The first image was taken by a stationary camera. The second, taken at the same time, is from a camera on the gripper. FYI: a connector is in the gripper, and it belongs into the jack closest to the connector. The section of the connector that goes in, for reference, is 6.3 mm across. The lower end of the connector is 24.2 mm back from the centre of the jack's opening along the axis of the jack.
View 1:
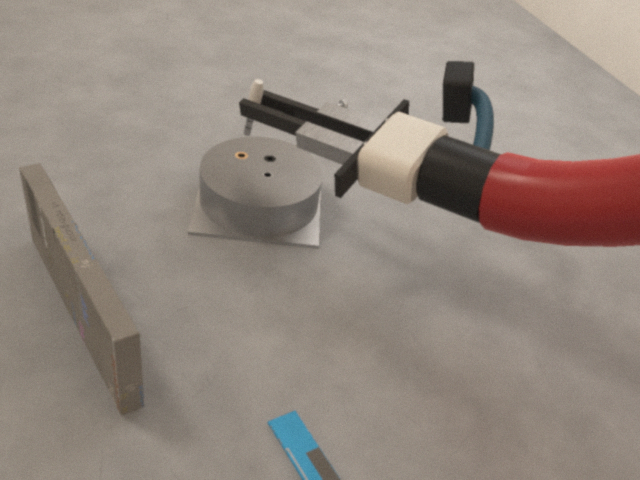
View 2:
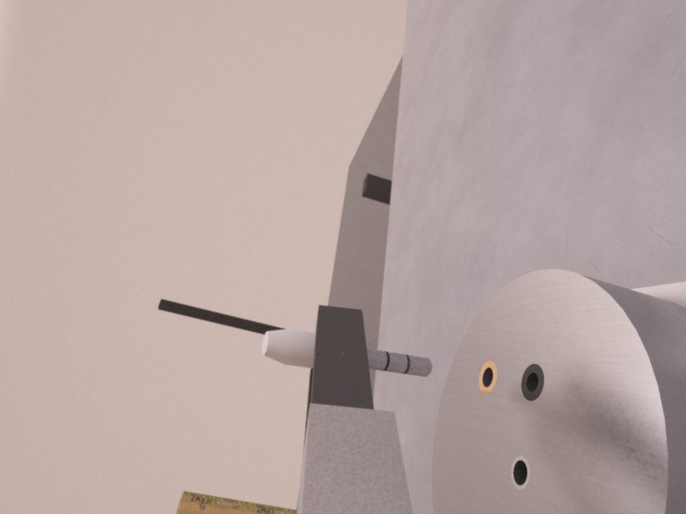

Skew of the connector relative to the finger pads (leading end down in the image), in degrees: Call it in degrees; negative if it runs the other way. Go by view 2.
10

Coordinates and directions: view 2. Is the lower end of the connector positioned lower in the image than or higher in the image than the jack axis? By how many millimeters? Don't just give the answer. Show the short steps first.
Leading end at (428, 367), jack at (487, 377)
Gap along the axis ≈ 24.2 mm
Pushed straight in, it lands at (492, 383)
Its miss has a component of 4.5 px down in the image
Scale that way ≈ 2.89 px/mm
Offset = 4.5 / 2.89 = 1.6 mm
Answer: Lower, 1.6 mm

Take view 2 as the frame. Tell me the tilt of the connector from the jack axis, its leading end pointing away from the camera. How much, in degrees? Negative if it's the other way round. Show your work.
If it were straight, the connector would be seen about 67° from end-on
It's seen about 59° from end-on
Its back end leans 67 - 59 = 8° toward the camera, so its leading end points away from the camera
Answer: 8

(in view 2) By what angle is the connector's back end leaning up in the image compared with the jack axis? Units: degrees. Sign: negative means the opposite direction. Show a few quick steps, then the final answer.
Leading end at (428, 367)
50 mm back along its center line: (286, 346)
If it were straight, that would be at (285, 333)
The difference has a component of 12.1 px down in the image
At about 3.27 px/mm, that's 12.1 / 3.27 = 3.7 mm
Its back end leans asin(3.7 / 50) = 4° that way, so its leading end points up in the image
Answer: -4

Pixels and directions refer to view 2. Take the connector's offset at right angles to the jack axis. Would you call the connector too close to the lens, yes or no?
Yes

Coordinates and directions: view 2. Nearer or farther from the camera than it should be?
nearer
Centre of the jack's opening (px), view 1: (241, 155)
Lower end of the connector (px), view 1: (246, 134)
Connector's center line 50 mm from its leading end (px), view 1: (257, 88)
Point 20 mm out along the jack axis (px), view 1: (242, 136)
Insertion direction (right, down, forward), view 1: [-0.12, 0.75, 0.65]
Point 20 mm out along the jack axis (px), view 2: (436, 364)
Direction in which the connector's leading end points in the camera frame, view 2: [0.92, 0.20, 0.34]
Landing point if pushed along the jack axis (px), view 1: (245, 156)

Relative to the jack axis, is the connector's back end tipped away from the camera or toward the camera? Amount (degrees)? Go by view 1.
Toward, 5 degrees

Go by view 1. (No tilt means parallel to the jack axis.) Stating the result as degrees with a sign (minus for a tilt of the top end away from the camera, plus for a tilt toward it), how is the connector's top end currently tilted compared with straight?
+5°
